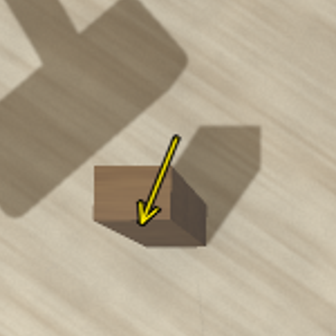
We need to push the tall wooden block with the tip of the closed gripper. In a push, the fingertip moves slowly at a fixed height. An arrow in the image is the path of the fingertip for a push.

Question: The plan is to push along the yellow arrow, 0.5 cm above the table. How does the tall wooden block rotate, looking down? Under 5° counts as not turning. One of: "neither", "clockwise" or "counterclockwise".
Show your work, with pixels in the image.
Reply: The push goes from (176, 138) to (142, 222).
In the image, it goes mostly down.
The center of mass is at (157, 211). Projected to the push's height, it's at (174, 224).
The push's line passes left of the center of mass.
Pushing down, left of the center of mass, turns it counterclockwise.
Answer: counterclockwise
